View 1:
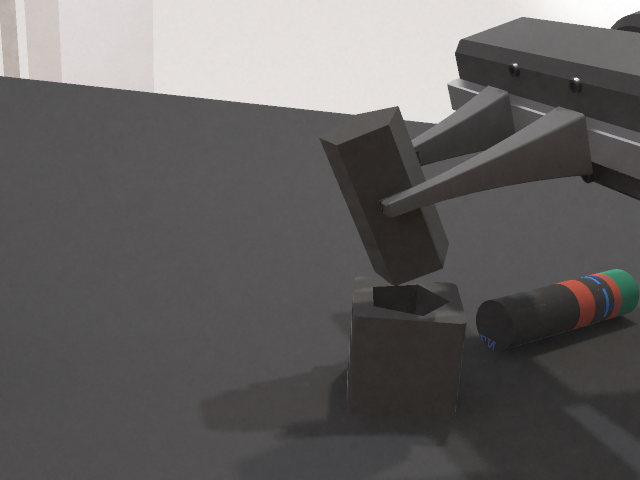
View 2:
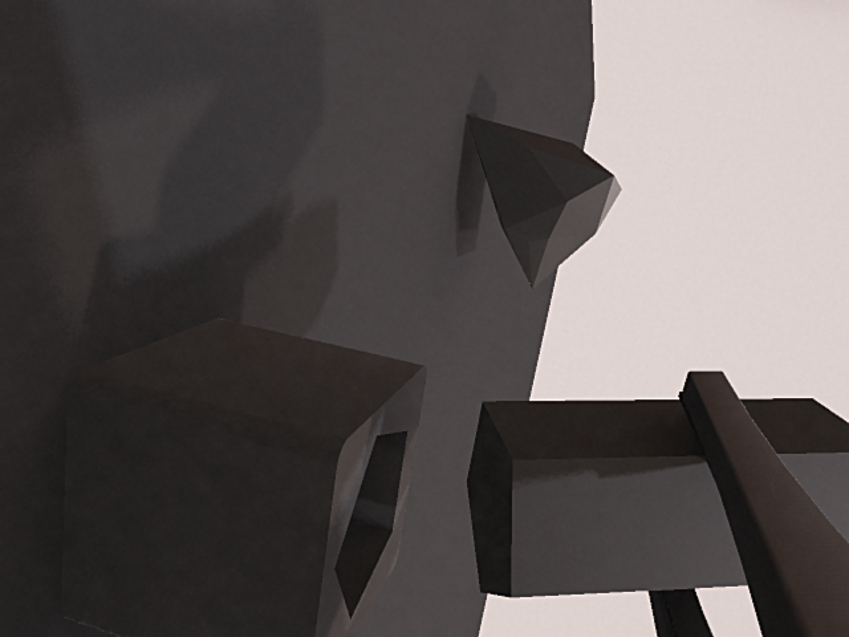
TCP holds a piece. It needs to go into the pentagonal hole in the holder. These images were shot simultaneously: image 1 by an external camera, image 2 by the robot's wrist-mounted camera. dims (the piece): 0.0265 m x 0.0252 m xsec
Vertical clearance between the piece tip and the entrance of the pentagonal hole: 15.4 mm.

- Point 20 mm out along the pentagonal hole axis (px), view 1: (412, 243)
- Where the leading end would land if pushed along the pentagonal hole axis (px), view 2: (379, 475)
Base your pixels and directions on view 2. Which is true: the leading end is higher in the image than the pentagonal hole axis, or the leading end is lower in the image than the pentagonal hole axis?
Higher
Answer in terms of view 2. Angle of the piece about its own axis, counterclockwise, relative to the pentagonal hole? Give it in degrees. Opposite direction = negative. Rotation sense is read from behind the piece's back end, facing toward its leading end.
+23
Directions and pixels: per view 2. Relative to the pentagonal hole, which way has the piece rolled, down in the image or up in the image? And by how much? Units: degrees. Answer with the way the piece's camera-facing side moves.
Down, 23°
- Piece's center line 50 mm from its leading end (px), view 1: (359, 125)
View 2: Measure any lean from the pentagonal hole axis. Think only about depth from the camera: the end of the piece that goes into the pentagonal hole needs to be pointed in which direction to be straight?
Away from the camera
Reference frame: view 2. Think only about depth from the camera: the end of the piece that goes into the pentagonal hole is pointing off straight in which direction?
Toward the camera
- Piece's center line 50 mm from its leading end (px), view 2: (829, 494)
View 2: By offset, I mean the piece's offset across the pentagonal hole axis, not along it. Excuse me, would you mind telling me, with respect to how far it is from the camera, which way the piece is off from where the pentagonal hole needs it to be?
Too near the camera
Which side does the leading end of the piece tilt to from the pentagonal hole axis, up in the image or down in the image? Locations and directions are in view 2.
Down
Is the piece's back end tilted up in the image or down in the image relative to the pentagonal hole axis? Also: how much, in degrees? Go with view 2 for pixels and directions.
Up, 17°
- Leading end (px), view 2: (488, 504)
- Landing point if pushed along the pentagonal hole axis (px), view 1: (409, 306)
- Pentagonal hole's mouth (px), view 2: (374, 515)
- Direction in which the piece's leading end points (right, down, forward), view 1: [0.37, 0.85, 0.37]
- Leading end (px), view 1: (413, 263)
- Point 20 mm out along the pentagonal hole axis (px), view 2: (514, 555)
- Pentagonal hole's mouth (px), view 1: (407, 298)
